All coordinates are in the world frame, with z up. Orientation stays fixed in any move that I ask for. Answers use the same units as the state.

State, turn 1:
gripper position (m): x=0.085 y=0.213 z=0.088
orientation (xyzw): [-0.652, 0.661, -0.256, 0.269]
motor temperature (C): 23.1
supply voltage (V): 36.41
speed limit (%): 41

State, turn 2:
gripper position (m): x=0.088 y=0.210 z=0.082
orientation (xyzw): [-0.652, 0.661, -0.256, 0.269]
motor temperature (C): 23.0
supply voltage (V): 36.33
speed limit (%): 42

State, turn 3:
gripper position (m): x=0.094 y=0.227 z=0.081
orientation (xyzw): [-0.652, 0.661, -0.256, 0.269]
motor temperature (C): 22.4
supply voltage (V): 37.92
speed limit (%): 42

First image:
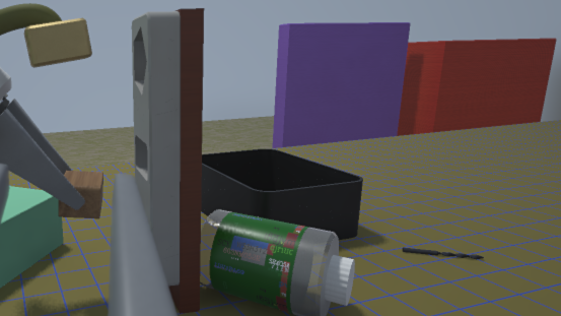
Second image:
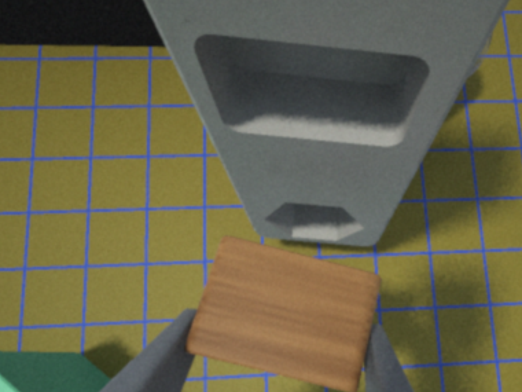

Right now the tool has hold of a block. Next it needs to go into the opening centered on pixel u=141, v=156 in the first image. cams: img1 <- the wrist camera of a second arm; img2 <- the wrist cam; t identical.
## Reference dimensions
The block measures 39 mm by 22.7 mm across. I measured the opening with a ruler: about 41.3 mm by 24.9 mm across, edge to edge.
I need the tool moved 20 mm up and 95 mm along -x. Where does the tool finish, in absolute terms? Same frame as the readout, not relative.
x=-0.001 y=0.227 z=0.101
